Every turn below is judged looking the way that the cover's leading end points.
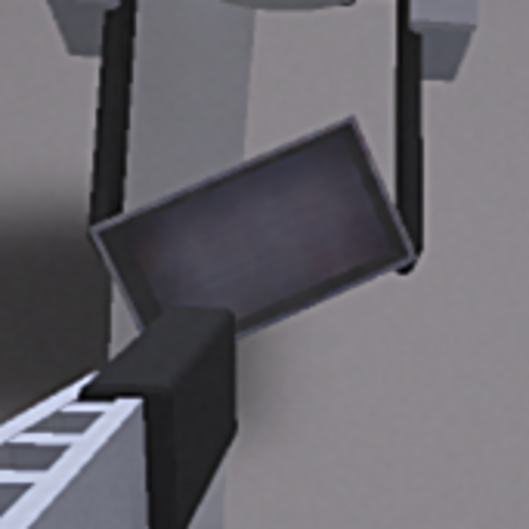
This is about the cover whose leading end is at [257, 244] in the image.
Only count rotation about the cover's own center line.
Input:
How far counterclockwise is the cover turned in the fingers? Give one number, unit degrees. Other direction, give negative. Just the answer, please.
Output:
-26.4
